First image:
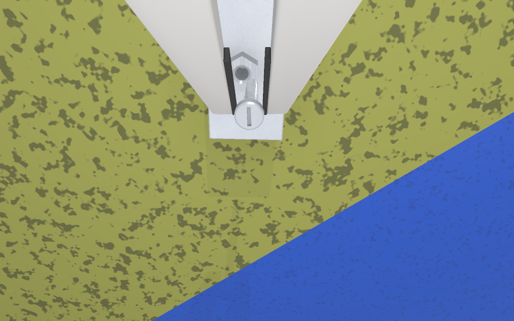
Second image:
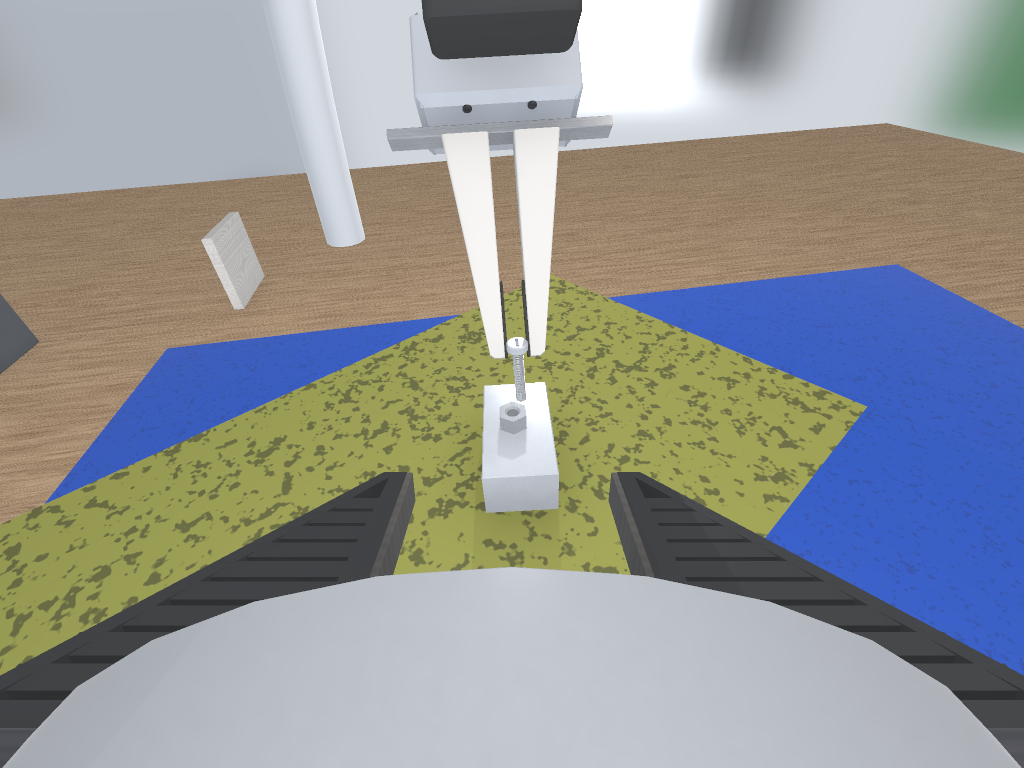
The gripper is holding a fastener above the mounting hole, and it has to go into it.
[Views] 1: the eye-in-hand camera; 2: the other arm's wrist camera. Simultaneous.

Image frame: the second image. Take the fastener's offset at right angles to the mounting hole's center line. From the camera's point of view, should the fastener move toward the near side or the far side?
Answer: Toward the far side.
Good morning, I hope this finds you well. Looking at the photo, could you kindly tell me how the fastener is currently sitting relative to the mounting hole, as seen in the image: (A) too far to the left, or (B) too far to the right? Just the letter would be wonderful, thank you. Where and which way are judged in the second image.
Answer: B
